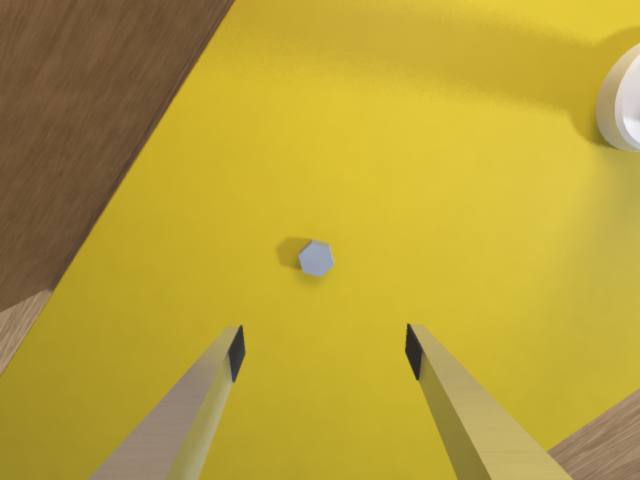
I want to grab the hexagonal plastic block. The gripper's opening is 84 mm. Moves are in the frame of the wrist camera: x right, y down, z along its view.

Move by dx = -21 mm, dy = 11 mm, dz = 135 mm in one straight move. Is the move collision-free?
Yes.

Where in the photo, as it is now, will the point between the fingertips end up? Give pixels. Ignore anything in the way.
(300, 303)

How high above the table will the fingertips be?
20 mm

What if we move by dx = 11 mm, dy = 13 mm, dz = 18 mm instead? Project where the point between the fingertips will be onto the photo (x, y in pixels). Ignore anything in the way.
(344, 351)

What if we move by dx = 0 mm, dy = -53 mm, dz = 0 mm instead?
(324, 235)
